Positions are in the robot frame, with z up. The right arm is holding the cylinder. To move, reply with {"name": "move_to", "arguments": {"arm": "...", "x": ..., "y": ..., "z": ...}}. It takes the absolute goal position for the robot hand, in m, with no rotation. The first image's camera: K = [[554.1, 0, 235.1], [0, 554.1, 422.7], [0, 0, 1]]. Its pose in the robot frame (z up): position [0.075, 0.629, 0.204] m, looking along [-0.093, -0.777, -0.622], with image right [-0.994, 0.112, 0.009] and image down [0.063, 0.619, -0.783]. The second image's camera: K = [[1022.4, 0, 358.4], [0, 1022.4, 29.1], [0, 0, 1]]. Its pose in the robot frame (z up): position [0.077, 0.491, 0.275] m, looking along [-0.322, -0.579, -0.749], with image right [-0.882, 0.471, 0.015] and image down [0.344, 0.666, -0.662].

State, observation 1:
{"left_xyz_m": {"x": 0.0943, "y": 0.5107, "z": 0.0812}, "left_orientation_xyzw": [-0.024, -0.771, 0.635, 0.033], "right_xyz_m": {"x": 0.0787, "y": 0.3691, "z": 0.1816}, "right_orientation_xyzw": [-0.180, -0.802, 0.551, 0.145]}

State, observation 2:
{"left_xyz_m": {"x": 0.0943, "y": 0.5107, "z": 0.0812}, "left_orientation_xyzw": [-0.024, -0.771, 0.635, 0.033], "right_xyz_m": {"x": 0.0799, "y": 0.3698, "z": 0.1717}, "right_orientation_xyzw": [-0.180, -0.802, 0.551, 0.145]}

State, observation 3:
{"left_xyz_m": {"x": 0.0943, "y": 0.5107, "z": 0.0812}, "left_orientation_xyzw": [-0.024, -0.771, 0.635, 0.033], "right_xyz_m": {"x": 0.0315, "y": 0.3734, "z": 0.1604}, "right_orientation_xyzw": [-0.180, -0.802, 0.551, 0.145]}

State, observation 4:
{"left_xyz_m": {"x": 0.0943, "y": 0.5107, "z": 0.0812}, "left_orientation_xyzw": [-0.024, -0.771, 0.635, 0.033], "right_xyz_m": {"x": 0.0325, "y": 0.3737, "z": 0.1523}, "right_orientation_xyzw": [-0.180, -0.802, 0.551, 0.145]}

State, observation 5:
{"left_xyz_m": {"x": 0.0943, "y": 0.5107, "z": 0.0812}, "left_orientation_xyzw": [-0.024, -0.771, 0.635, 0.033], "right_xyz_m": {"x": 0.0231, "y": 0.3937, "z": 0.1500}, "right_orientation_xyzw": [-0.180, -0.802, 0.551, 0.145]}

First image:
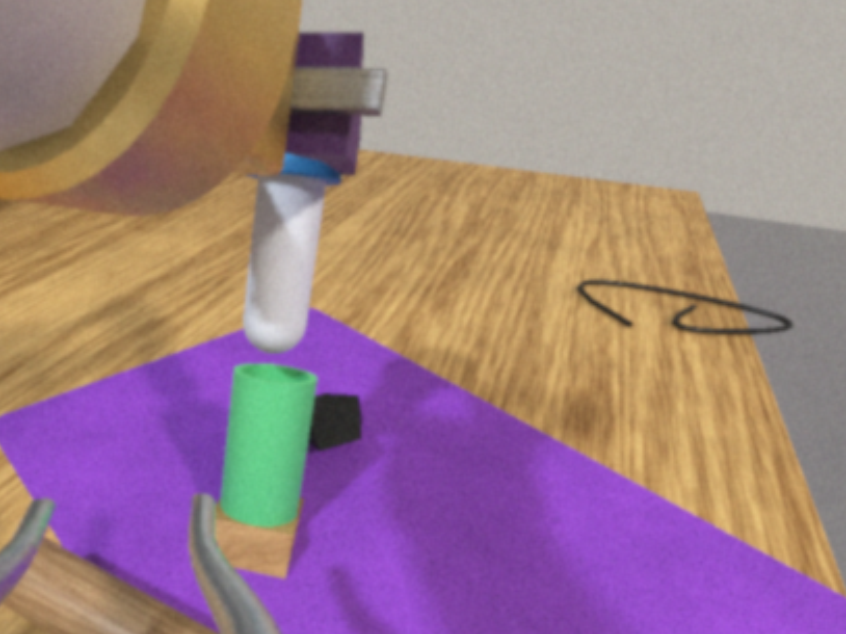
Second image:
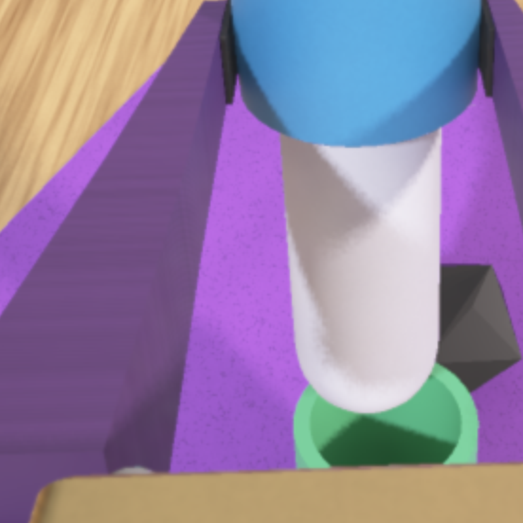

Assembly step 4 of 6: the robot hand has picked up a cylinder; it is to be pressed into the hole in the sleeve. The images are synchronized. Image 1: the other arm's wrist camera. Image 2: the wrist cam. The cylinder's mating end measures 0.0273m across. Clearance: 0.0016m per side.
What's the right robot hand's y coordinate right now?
0.3937
